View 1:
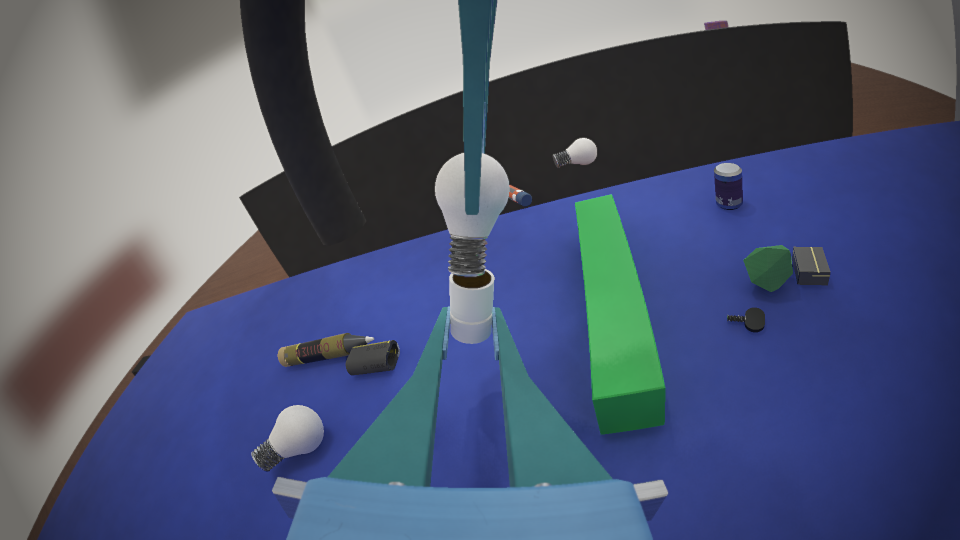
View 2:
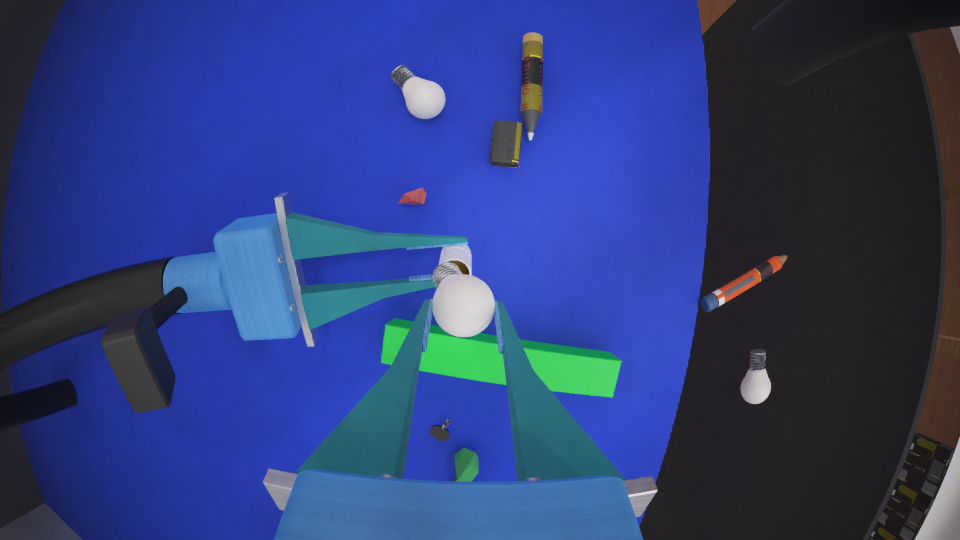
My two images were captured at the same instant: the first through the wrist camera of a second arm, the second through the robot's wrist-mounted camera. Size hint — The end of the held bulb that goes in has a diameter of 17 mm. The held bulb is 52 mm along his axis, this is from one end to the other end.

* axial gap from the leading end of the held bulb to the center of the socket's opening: 5.8 mm
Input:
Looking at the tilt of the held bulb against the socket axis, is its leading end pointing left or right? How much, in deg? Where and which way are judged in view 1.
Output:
3° left
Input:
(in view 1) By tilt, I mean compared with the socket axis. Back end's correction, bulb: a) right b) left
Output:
b
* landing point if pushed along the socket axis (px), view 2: [446, 270]
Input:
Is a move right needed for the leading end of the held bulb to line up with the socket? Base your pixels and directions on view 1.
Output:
yes
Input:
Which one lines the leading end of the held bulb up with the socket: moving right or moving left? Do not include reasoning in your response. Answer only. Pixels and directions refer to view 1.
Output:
right
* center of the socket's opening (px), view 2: [454, 274]
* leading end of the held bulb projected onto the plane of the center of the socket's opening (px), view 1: [466, 283]
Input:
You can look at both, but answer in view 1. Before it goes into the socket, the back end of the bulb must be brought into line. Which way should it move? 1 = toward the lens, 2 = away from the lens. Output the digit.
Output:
1
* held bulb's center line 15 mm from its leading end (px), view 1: [468, 238]
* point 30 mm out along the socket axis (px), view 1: [473, 217]
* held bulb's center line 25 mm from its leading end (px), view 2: [457, 294]
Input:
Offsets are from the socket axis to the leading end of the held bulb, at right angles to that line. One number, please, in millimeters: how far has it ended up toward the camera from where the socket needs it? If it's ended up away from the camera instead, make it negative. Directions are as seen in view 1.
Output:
+4.6 mm
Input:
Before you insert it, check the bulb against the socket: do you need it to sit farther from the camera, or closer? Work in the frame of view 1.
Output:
Farther
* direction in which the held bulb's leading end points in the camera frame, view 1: [-0.07, 0.97, 0.24]
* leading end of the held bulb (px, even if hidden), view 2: [445, 274]
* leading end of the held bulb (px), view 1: [466, 271]
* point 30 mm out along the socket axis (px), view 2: [452, 297]
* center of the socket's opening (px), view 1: [471, 277]
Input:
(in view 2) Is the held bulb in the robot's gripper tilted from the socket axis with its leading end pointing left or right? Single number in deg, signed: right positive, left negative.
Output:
-17
